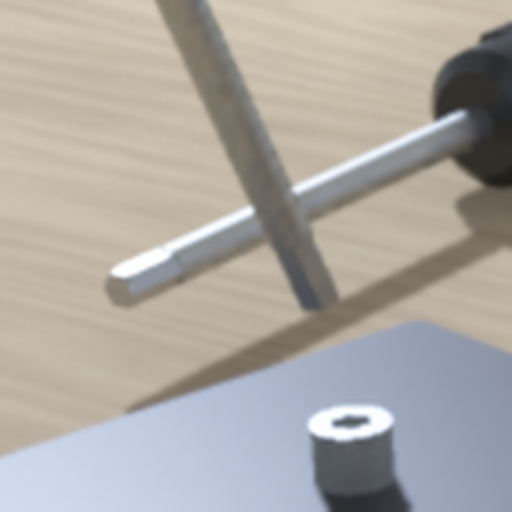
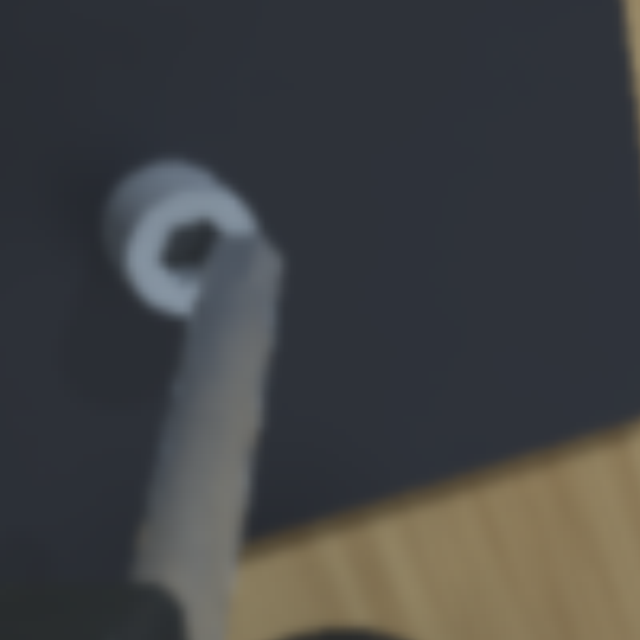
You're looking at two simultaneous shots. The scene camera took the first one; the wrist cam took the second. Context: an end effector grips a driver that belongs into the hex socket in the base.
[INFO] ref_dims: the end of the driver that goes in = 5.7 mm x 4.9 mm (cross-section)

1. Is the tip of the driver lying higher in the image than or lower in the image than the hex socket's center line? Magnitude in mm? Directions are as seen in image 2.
higher, 4.2 mm

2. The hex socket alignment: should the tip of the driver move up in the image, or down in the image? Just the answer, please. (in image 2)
down

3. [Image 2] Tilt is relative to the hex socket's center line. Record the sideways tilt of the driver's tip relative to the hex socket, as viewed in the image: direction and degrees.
Right, 21°

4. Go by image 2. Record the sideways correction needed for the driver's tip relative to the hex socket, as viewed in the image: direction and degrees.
Left, 21°

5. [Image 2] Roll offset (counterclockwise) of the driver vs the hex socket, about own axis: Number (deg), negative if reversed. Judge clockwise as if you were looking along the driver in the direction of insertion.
-1
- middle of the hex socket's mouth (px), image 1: [350, 422]
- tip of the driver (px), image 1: [320, 301]
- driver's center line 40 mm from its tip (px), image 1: [199, 40]
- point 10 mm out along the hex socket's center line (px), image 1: [345, 348]
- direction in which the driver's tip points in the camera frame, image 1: [0.25, 0.78, 0.58]
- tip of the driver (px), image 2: [243, 262]
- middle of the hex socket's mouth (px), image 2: [194, 252]
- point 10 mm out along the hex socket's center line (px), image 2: [233, 291]
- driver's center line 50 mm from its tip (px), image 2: [181, 583]
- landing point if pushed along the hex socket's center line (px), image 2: [183, 203]
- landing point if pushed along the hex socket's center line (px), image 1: [329, 414]

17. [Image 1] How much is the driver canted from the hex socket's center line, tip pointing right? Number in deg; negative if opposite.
17

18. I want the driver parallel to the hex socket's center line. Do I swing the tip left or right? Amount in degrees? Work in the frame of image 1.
left, 17 deg
